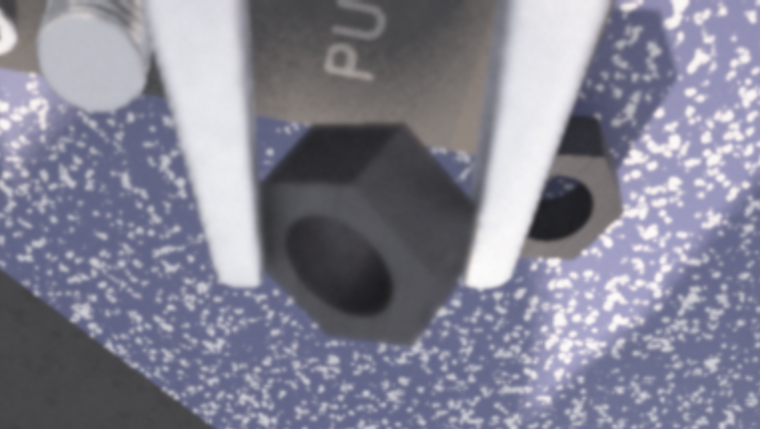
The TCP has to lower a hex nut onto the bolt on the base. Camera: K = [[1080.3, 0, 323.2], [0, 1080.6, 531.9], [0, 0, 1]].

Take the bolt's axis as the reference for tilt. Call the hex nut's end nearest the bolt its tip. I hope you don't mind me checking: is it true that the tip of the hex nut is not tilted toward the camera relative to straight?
No
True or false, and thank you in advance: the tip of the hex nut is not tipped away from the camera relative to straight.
True
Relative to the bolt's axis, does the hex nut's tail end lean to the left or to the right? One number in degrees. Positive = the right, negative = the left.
-27
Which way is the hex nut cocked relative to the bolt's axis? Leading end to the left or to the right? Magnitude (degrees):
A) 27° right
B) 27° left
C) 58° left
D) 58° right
A
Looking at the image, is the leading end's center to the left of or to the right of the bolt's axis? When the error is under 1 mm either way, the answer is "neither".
right
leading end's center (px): [389, 205]
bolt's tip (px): [90, 65]
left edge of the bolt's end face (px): [35, 55]
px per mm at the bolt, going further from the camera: 10.1
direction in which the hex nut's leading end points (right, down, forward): [0.52, -0.74, 0.43]
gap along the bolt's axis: 12 mm
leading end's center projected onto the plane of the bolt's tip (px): [390, 119]
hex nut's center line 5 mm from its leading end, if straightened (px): [388, 244]
